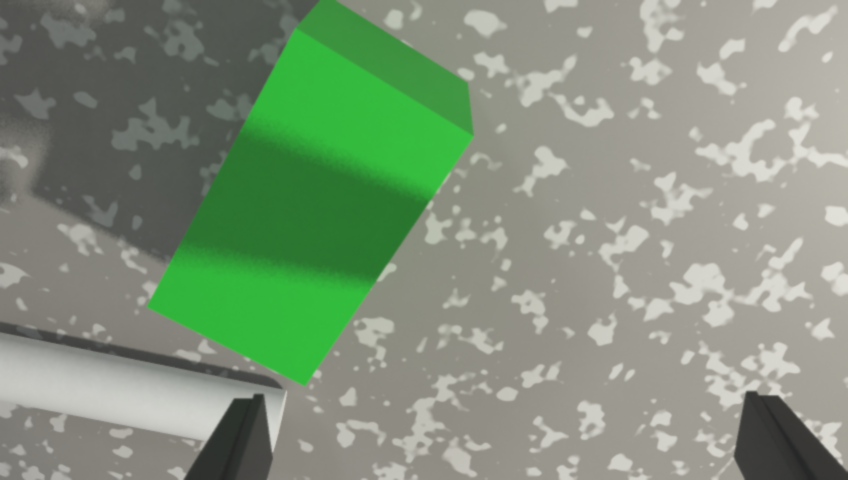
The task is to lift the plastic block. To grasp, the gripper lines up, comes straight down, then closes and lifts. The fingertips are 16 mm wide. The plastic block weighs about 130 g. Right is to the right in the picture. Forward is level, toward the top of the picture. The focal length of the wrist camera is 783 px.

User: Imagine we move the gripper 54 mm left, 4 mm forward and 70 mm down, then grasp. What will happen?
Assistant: It's held firmly, and lifts cleanly.

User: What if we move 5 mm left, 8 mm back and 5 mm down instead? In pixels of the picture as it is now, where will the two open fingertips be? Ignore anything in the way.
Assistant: [254, 440] and [700, 438]
